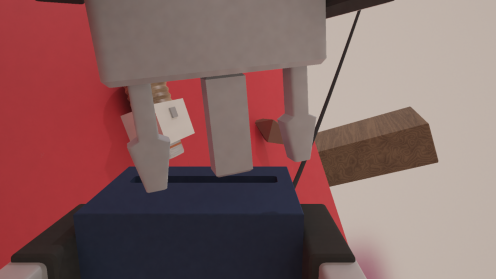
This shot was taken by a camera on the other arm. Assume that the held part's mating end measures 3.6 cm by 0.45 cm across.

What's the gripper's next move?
Swing the held part's tail end 5° right and 3° farther from the camera, pivoting on its leading end. Roll it 19° clockwise, as seen from its tail end. Move the held part 6.0 mm left and 18.6 mm farther from the camera. Then push it straight in.
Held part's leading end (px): [231, 171]
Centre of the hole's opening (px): [204, 179]
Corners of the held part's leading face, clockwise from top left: [145, 184], [300, 153], [311, 159], [146, 193]
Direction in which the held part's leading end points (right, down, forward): [0.08, 0.96, 0.28]
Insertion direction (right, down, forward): [0.00, 0.97, 0.22]
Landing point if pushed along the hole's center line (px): [232, 209]
